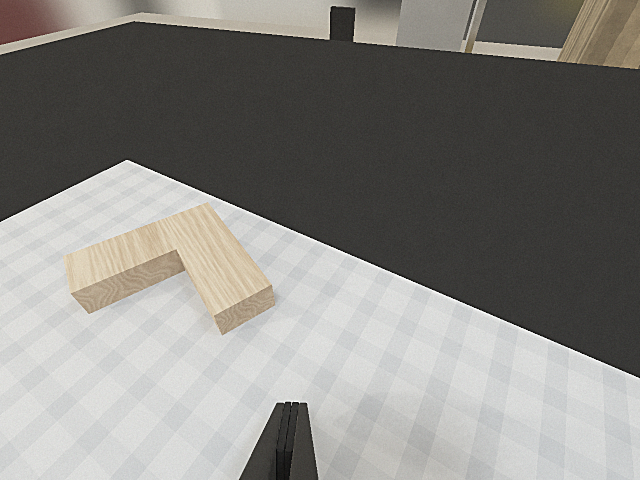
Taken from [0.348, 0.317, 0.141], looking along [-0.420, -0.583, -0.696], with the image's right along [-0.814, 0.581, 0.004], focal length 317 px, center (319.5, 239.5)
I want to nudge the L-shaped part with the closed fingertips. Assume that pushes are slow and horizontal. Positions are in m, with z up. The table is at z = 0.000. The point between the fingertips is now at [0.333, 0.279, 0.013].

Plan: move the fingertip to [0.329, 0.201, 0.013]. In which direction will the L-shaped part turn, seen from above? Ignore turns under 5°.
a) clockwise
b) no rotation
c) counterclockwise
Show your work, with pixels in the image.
The push goes from [291, 415] to [218, 275].
In the image, it goes mostly up.
The center of mass is at [181, 261]. Projected to the push's height, it's at [178, 256].
The push's line passes right of the center of mass.
Pushing up, right of the center of mass, turns it counterclockwise.
Answer: c

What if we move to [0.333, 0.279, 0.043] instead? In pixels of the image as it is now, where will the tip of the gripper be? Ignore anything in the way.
[286, 381]

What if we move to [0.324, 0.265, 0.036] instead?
[288, 341]
